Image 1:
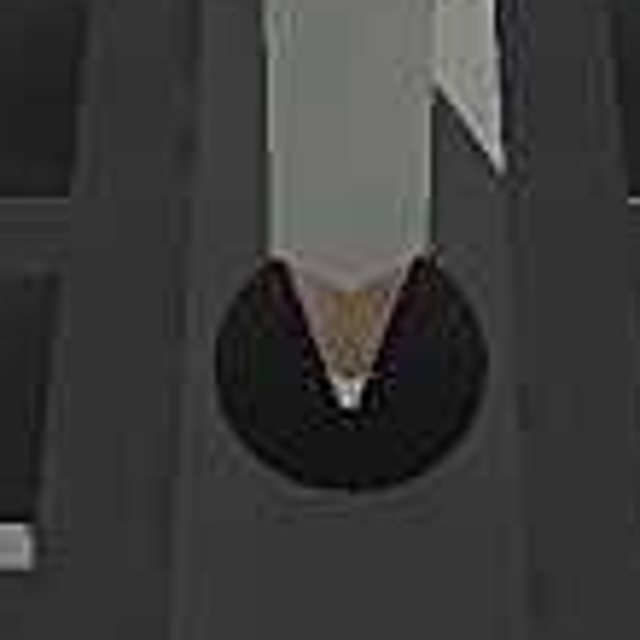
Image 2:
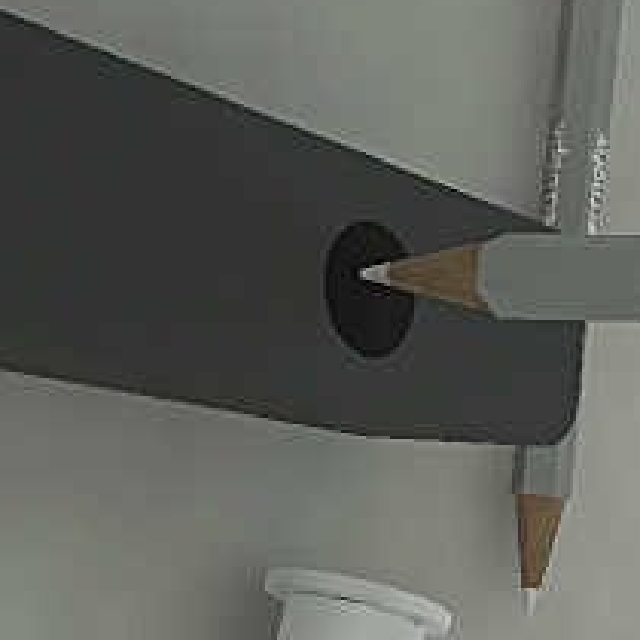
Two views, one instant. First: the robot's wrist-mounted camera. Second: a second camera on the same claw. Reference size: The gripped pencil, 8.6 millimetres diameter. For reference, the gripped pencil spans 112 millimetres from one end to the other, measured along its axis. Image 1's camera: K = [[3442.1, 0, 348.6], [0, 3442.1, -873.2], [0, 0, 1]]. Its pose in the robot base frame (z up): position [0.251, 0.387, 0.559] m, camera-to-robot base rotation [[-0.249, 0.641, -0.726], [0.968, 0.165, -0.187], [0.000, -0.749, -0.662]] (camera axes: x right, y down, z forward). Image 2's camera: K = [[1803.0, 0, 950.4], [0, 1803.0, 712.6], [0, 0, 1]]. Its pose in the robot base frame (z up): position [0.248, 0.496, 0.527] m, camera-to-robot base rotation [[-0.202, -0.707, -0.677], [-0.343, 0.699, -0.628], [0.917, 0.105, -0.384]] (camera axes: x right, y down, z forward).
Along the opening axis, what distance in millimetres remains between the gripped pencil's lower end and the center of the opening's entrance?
0 mm

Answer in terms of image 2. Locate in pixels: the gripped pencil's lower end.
[361, 273]

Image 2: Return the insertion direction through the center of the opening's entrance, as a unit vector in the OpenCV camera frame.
[-0.92, -0.11, 0.38]

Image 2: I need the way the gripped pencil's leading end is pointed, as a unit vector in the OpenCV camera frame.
[-0.92, -0.11, 0.38]

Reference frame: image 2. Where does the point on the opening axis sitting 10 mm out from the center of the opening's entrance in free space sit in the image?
[447, 291]

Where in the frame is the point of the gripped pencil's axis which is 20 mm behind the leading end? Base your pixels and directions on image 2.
[517, 276]

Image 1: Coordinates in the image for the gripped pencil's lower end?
[348, 400]

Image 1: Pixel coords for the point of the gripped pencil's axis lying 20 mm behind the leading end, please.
[348, 190]

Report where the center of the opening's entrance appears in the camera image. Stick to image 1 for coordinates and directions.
[350, 361]

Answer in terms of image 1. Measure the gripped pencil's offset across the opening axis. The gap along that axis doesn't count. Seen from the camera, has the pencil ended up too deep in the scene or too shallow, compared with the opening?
Too shallow

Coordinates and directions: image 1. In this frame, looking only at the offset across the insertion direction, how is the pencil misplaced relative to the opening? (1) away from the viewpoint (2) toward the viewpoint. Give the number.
2

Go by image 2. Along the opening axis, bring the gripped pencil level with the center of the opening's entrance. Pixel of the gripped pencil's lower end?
[360, 273]

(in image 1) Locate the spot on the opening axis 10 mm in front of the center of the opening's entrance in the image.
[350, 259]

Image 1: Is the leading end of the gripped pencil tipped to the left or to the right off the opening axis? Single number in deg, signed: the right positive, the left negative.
0

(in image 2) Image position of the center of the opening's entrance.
[371, 289]

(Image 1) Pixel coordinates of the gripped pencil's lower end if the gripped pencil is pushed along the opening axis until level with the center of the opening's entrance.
[348, 402]
